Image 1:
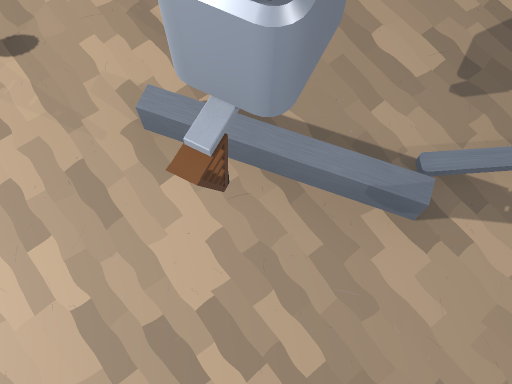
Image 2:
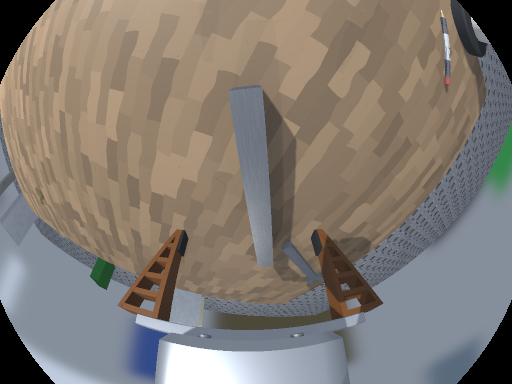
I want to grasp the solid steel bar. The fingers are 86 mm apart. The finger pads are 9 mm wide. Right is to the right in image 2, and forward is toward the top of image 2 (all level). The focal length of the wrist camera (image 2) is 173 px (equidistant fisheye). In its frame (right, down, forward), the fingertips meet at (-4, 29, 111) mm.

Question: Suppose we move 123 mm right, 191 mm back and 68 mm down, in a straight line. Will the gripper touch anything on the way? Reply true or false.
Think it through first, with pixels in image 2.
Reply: Path of the gripper's tip: (249, 235) to (319, 264)
Height above the table: 62 mm to -6 mm
After 113 mm, a finger hits the solid steel bar at (261, 258).
Answer: true

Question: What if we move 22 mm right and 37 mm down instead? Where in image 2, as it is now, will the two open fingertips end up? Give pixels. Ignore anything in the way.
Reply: (223, 198) and (324, 198)

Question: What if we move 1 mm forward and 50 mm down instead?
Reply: (201, 188) and (297, 188)
